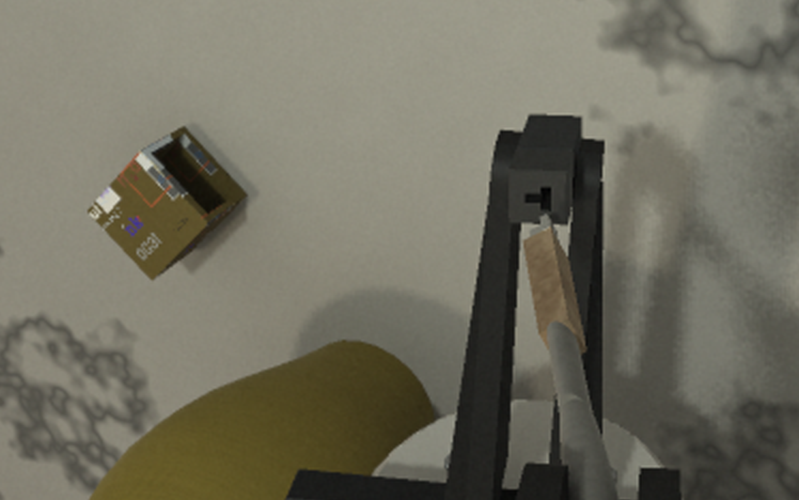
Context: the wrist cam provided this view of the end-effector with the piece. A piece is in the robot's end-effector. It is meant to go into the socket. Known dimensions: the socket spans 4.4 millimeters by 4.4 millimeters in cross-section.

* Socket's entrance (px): (538, 198)
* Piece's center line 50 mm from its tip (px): (581, 441)
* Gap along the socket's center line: 0.004 m
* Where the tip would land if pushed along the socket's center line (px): (544, 216)
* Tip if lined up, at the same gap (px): (535, 208)
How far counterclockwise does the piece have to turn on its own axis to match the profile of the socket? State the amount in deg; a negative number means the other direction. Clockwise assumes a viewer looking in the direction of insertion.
-26
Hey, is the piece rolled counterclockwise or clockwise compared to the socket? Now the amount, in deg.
Counterclockwise, 26°
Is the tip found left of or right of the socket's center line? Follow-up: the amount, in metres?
Right, 0.002 m
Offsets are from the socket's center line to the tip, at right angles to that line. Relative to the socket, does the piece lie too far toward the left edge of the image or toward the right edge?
It lies too far toward the right edge.
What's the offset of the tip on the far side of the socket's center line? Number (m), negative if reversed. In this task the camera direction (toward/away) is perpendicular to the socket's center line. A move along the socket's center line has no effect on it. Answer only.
0.003
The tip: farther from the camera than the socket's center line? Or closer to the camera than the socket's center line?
Farther
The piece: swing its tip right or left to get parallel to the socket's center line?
Right
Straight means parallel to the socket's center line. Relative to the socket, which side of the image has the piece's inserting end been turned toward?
Left
